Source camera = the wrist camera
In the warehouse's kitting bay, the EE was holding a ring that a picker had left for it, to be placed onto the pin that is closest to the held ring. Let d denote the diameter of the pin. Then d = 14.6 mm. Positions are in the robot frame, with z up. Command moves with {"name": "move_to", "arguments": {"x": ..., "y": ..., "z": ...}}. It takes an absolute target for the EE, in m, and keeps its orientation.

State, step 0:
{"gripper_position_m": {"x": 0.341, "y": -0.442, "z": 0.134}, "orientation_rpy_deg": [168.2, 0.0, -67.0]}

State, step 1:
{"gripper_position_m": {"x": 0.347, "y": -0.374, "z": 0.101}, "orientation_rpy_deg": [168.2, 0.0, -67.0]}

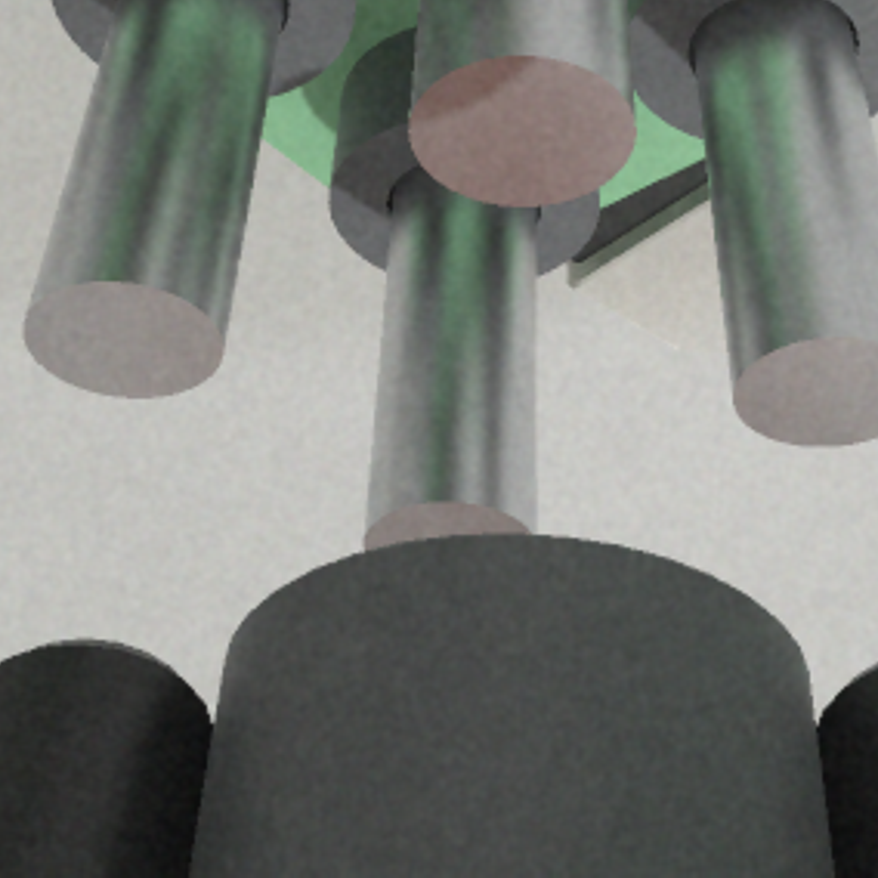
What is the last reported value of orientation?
[168.2, 0.0, -67.0]

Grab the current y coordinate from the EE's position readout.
-0.374 m

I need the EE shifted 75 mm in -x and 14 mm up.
{"name": "move_to", "arguments": {"x": 0.272, "y": -0.374, "z": 0.115}}

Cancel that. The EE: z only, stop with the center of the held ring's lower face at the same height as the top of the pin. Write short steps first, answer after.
Now at {"x": 0.347, "y": -0.374, "z": 0.101}
Move by {"x": 0.000, "y": 0.000, "z": -0.033}
x: 0.347 + 0.000 = 0.347
y: -0.374 + 0.000 = -0.374
z: 0.101 - 0.033 = 0.068
Answer: {"name": "move_to", "arguments": {"x": 0.347, "y": -0.374, "z": 0.068}}
